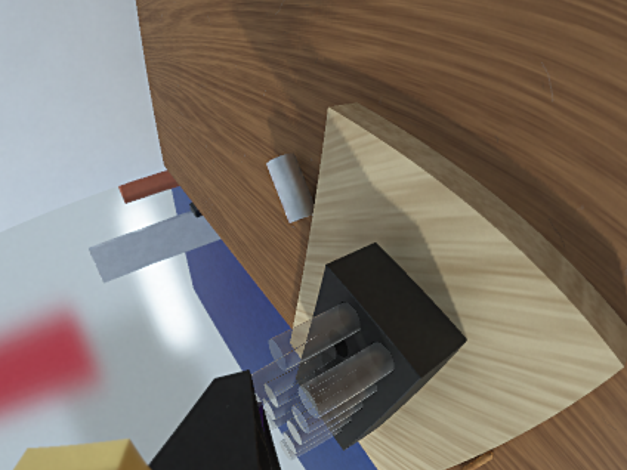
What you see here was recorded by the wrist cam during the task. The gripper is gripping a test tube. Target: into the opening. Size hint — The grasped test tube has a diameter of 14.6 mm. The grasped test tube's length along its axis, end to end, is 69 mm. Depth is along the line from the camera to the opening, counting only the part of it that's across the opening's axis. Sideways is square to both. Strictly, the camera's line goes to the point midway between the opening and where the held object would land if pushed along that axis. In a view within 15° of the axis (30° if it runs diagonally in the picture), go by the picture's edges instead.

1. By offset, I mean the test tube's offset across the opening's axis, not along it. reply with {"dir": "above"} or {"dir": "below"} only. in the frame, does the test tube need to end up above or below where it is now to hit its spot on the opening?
{"dir": "below"}
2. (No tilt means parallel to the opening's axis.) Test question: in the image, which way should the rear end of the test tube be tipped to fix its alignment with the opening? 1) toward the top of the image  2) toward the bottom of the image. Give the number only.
1
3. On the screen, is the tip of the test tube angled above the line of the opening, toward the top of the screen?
Yes
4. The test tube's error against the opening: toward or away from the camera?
Toward
